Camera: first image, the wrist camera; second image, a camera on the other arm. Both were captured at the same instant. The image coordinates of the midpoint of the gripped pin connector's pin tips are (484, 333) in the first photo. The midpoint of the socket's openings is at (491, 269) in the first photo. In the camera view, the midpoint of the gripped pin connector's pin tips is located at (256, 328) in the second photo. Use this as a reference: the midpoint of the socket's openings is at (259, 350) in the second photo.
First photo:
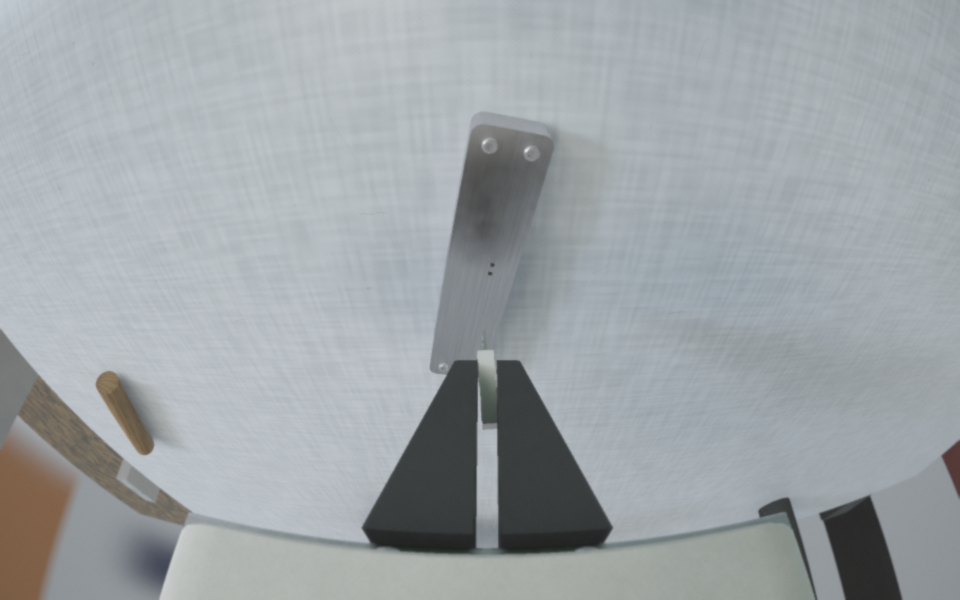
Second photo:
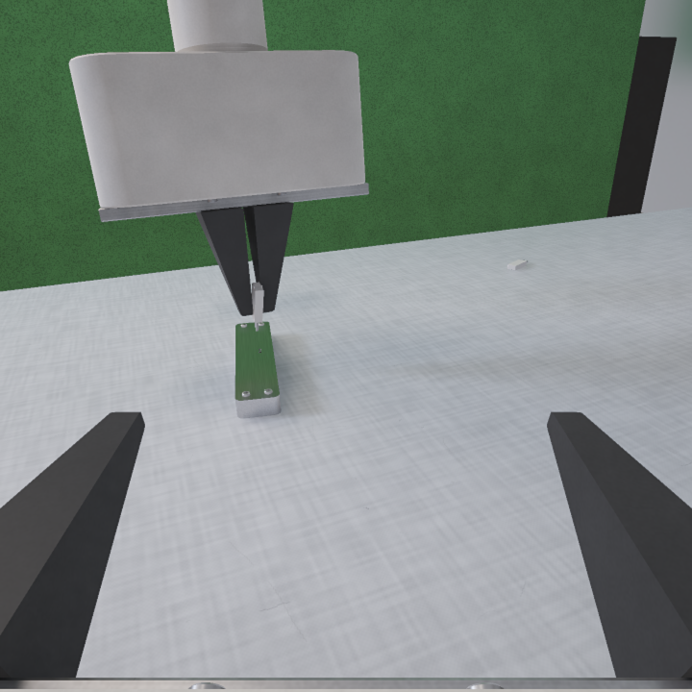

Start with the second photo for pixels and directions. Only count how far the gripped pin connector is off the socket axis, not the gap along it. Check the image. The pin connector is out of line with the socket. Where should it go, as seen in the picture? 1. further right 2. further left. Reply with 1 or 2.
1
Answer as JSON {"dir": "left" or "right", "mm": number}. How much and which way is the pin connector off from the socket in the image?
{"dir": "left", "mm": 1}
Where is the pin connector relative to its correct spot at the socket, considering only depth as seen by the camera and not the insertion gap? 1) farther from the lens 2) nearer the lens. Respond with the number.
2
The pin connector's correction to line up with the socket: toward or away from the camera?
Away
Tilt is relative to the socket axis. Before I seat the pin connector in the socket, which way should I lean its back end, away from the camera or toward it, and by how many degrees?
Away from the camera, by 16 degrees.
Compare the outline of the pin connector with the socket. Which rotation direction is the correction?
Clockwise
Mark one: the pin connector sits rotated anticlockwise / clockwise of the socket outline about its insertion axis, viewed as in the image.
anticlockwise
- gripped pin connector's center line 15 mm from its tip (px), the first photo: (487, 381)
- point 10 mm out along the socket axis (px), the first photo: (492, 291)
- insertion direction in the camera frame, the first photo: [-0.02, -0.70, 0.72]
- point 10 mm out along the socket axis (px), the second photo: (258, 335)
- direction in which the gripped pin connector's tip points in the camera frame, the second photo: [-0.13, 0.76, 0.63]
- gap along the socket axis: 18 mm
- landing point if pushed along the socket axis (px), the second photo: (259, 357)
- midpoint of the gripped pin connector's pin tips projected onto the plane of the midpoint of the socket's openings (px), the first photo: (483, 291)
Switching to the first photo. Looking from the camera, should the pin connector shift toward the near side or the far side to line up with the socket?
Near side
